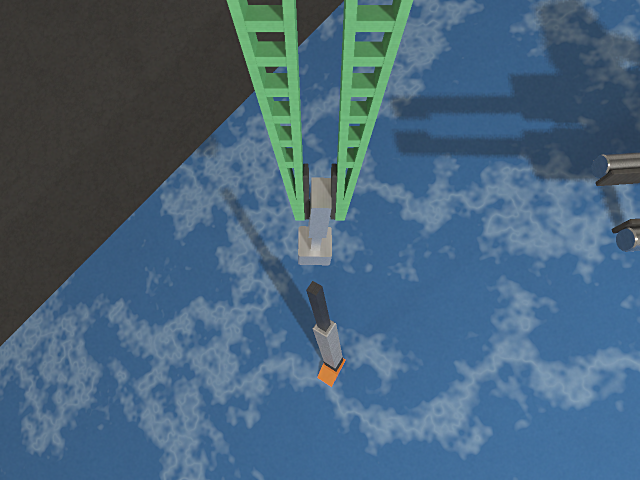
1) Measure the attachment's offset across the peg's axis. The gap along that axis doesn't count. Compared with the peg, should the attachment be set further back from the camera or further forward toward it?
Further forward
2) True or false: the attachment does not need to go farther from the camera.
True
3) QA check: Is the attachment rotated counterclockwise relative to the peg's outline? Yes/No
Yes
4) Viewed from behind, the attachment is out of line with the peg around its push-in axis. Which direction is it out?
Counterclockwise
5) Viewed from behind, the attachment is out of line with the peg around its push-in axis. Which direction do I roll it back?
Clockwise
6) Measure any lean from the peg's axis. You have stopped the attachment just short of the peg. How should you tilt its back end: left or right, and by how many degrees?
Left, 8°
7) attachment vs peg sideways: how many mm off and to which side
4.2 mm, right
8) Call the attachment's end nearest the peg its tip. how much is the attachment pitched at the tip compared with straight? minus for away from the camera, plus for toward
-7°
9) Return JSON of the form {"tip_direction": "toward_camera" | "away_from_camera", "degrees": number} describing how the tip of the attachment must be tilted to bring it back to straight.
{"tip_direction": "toward_camera", "degrees": 7}
